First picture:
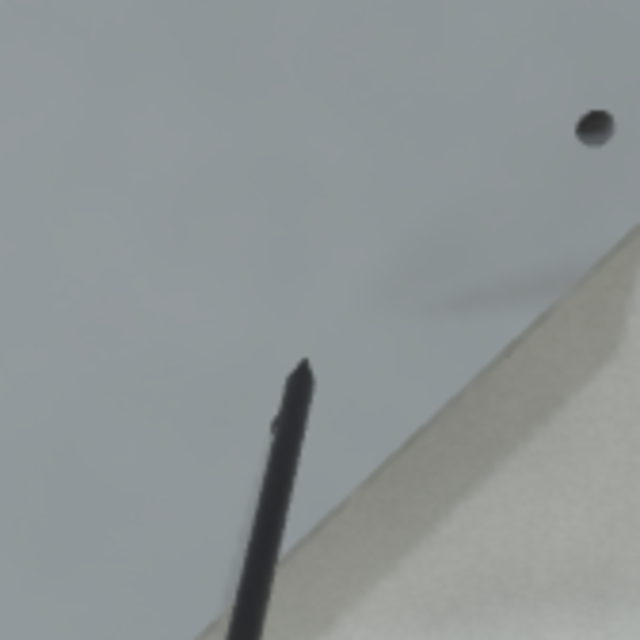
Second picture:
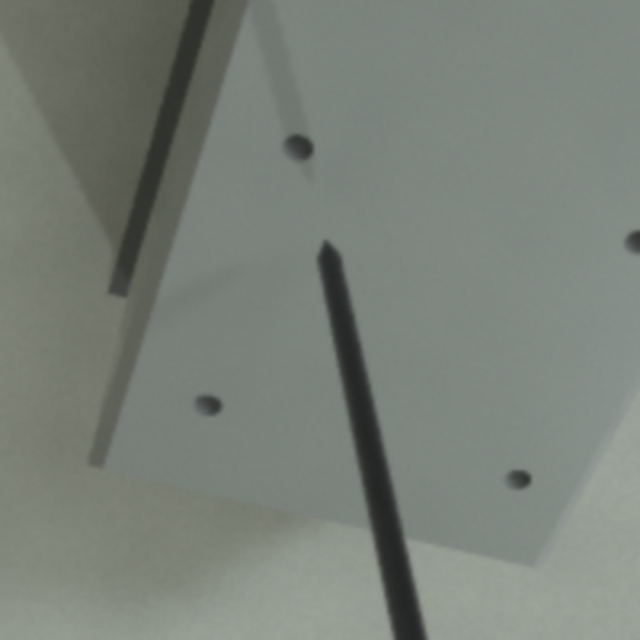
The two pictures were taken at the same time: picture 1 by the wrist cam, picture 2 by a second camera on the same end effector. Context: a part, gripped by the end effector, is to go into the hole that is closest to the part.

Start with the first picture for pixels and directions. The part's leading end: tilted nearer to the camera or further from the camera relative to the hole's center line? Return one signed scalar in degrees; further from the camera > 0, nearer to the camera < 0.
-1
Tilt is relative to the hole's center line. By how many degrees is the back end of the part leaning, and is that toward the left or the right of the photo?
12°, toward the left.
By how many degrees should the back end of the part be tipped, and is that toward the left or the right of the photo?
12°, toward the right.
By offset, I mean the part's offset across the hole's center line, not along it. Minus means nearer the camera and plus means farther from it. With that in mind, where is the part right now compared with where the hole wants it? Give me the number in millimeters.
-7 mm
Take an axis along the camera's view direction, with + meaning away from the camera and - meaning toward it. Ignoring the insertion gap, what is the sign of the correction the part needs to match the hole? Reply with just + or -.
+
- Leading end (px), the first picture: (305, 359)
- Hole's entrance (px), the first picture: (288, 427)
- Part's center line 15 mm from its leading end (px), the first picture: (276, 492)
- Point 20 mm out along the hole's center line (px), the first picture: (316, 598)
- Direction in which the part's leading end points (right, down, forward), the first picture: [0.20, -0.54, 0.81]
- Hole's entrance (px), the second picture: (298, 148)
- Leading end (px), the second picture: (325, 241)
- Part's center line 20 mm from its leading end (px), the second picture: (355, 383)
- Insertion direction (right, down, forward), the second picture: [-0.02, -0.59, 0.81]
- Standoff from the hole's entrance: 3 mm
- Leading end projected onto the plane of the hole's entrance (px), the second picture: (327, 218)
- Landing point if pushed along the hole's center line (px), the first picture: (301, 337)
